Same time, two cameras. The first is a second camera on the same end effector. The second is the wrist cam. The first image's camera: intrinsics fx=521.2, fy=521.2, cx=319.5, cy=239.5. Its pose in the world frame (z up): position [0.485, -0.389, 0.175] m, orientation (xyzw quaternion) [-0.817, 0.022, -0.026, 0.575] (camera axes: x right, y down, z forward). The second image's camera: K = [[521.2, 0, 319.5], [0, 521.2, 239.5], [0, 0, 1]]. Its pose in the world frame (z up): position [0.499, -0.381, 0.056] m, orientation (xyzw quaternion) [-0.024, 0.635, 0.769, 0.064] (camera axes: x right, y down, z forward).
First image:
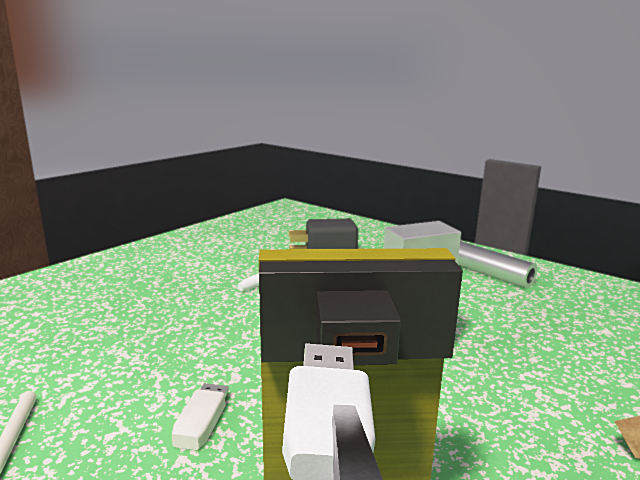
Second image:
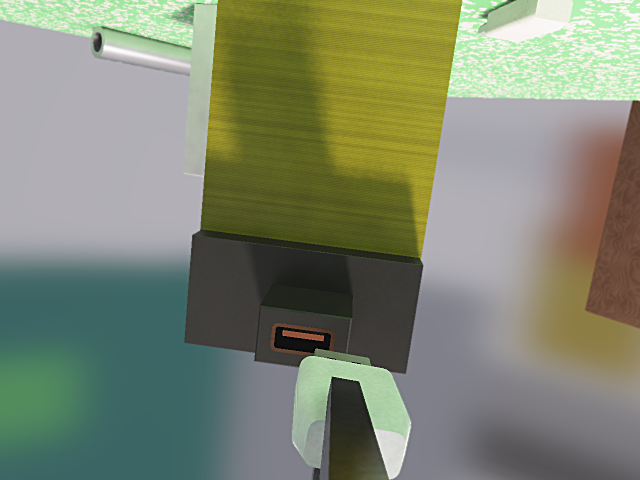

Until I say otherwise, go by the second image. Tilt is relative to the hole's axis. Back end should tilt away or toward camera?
away
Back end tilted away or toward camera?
toward
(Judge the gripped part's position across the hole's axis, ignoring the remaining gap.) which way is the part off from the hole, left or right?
right
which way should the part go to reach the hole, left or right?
left
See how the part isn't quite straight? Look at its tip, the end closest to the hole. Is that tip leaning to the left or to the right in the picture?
Left
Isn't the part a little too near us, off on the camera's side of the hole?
No
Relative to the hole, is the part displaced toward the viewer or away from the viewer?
Away from the viewer
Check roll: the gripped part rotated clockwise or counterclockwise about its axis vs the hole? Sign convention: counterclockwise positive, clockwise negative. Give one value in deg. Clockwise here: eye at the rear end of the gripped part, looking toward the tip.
-3.9
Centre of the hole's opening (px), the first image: (360, 344)
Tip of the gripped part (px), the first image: (328, 351)
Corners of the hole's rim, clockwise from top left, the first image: (336, 335), (384, 334), (383, 352), (336, 353)
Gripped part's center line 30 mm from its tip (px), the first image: (328, 441)
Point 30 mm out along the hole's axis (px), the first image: (379, 417)
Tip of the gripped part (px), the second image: (340, 362)
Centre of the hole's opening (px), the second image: (302, 340)
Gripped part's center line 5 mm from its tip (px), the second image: (341, 370)
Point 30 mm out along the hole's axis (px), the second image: (284, 405)
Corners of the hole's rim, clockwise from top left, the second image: (275, 326), (331, 333), (328, 355), (273, 347)
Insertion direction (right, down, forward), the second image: [0.07, -0.18, 0.98]
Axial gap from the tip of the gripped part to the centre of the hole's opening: 5.9 mm
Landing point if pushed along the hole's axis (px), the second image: (341, 352)
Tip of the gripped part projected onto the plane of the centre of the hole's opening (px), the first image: (326, 340)
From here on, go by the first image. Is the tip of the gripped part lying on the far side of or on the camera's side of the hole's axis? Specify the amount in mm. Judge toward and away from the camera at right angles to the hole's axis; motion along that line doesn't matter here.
Camera's side, 3.3 mm
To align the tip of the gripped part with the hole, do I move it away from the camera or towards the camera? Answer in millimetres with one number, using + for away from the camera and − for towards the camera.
3.3
